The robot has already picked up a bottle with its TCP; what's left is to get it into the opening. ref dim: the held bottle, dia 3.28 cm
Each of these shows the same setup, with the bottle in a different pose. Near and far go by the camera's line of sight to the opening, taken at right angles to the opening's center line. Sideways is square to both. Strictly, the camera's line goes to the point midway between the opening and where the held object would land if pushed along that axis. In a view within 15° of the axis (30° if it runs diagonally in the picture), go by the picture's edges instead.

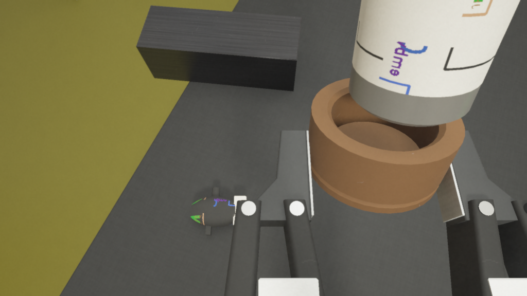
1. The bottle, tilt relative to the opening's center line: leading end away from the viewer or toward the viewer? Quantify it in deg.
1° toward
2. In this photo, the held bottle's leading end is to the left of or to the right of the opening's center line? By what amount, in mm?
4.3 mm right
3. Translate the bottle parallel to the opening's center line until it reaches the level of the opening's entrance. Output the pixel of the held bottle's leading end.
[395, 124]

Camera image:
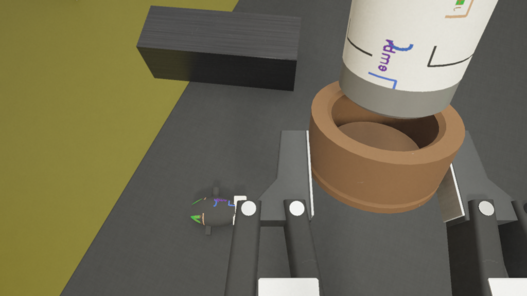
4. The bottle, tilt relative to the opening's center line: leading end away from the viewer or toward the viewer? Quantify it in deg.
0°
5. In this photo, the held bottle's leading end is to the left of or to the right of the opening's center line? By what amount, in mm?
0.0 mm
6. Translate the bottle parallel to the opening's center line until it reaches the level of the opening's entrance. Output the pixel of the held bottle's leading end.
[384, 113]

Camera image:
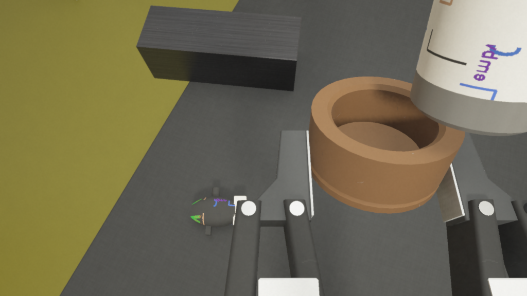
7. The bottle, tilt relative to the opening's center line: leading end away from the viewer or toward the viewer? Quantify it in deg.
7° toward
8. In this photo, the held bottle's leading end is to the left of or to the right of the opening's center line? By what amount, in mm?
21.8 mm right
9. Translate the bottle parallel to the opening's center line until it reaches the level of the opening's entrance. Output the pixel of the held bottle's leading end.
[457, 133]

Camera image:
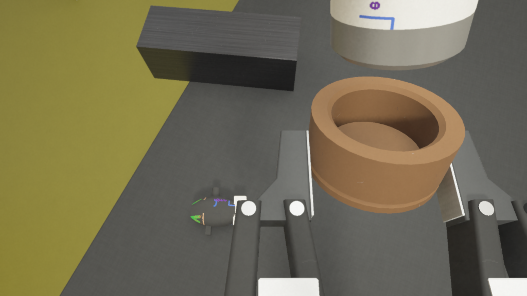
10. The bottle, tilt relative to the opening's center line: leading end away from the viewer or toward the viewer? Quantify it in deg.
2° toward
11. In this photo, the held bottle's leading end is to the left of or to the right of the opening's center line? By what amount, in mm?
2.9 mm left
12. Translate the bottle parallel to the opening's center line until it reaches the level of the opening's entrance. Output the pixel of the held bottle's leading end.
[372, 120]

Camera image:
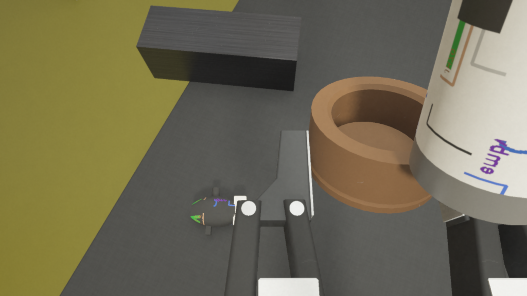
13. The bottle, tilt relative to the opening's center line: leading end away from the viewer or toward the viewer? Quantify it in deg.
2° toward
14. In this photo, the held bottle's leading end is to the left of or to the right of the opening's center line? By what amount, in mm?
28.9 mm right
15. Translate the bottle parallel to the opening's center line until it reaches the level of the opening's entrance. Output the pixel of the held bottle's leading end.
[474, 183]

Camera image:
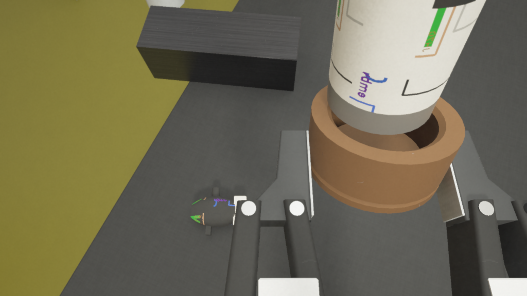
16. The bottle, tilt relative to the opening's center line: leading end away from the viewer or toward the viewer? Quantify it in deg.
9° away
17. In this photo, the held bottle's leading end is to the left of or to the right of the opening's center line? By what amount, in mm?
3.3 mm left
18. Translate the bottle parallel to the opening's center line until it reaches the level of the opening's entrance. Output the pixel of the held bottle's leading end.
[374, 108]

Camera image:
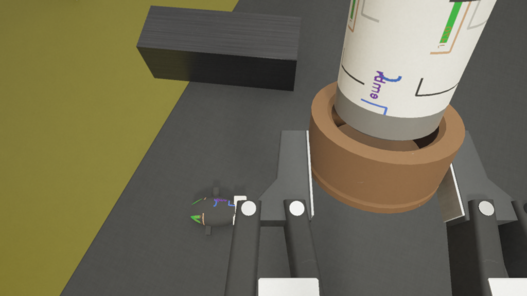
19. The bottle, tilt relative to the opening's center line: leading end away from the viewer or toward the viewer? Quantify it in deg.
0°
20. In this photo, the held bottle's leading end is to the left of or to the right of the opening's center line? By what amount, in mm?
0.3 mm left
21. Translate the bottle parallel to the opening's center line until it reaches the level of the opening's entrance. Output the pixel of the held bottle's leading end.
[383, 112]

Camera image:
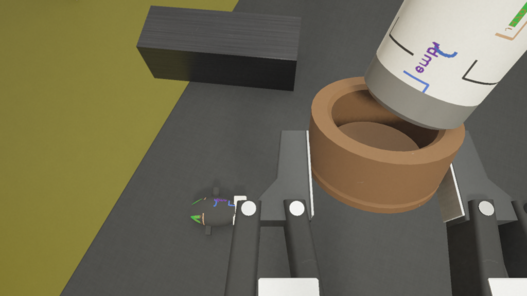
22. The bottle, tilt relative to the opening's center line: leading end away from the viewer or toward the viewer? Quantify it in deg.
8° toward
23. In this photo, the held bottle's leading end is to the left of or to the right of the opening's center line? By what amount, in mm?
5.9 mm right
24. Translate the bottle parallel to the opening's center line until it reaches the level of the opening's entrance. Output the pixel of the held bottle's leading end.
[405, 111]
